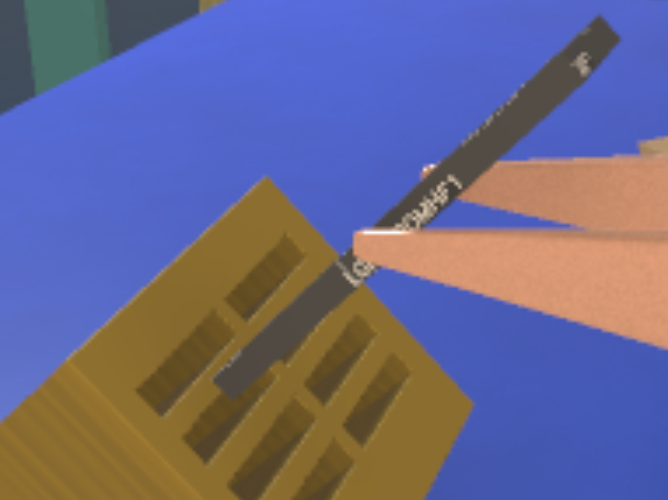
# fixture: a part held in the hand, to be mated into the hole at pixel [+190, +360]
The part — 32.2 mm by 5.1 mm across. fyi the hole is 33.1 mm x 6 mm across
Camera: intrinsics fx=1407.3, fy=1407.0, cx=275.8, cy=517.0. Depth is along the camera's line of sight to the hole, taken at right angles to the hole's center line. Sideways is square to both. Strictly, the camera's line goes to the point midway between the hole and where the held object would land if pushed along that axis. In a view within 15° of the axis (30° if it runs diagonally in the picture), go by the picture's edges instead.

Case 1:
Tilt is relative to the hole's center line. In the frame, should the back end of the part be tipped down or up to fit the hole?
down

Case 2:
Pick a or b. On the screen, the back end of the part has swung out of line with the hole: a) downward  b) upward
b

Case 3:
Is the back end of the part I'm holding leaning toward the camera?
No.

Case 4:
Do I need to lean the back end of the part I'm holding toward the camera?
Yes.

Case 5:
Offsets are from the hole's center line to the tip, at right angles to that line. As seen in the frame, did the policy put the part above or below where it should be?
Below

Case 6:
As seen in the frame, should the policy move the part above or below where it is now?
Above

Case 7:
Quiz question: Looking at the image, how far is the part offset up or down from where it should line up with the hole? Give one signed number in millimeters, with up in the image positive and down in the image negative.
-6.8 mm

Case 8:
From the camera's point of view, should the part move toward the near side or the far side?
Toward the near side.

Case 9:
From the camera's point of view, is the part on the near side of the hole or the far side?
The far side.

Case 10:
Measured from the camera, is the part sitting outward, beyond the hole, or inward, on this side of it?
Outward

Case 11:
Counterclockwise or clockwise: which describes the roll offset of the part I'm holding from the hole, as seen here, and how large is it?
Clockwise, 3°.

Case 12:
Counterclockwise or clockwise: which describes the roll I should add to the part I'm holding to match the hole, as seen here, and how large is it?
Counterclockwise, 3°.
